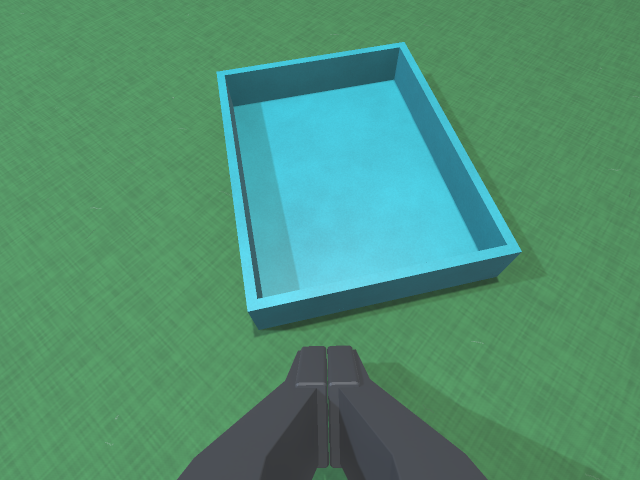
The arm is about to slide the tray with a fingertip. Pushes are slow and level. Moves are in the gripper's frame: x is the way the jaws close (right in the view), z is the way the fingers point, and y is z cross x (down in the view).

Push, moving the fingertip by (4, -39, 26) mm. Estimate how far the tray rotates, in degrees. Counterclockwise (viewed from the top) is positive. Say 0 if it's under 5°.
0
